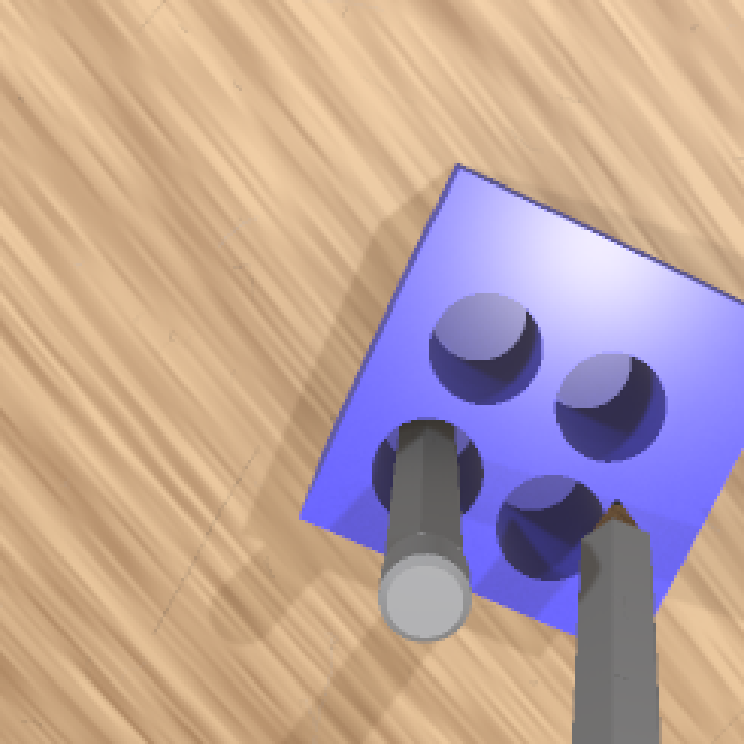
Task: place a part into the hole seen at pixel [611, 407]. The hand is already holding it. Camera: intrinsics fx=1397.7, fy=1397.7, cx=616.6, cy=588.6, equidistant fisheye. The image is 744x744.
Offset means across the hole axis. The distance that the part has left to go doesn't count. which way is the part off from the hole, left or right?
left
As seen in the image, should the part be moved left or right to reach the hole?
Right
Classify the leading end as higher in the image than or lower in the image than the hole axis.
lower
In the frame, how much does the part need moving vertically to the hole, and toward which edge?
11.5 mm, toward the top edge
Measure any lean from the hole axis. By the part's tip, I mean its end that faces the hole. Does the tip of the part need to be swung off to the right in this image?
No.
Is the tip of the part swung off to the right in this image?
Yes.
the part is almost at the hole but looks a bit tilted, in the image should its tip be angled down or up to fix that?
its tip should be angled down.
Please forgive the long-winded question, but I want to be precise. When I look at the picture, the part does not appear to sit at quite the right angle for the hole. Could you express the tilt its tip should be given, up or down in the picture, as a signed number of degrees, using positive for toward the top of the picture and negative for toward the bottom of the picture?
-10°
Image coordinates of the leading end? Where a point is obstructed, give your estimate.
[616, 502]
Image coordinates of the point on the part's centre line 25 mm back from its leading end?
[617, 583]
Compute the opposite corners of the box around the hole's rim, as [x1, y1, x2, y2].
[555, 352, 666, 461]
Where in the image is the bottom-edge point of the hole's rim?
[611, 462]
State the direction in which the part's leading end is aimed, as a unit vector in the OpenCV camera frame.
[0.00, -0.48, 0.87]
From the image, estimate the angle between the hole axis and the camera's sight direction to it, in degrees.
13°
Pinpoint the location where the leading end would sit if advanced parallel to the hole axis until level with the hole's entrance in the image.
[605, 478]
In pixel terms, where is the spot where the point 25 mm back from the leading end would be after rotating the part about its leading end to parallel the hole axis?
[640, 553]
